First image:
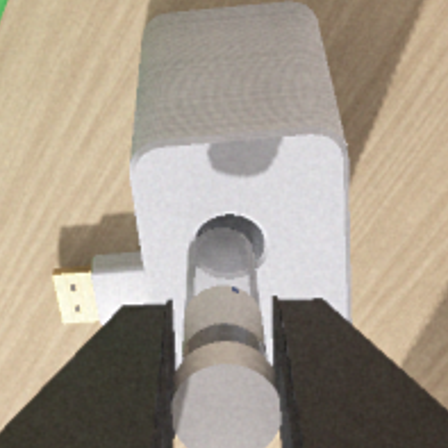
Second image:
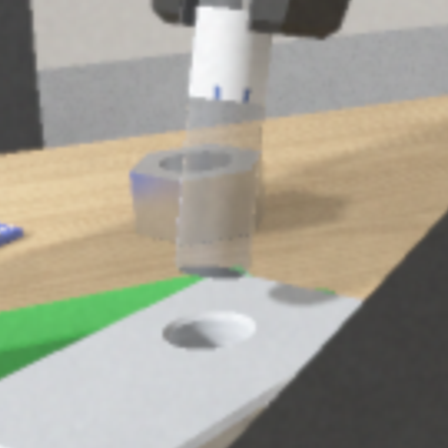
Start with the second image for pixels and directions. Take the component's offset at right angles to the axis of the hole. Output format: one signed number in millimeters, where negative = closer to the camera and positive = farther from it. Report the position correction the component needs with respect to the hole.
-3.4
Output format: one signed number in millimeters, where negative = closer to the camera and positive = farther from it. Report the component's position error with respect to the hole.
3.4
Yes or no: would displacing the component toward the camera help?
Yes
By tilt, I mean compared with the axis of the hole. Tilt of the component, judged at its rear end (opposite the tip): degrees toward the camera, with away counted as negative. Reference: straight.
-10°
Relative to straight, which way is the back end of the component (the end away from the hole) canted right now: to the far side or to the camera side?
Far side
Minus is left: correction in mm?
-1.3 mm
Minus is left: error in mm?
1.3 mm
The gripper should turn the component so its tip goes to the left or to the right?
So the tip goes to the right.
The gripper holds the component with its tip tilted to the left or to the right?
The tip is tilted to the left.
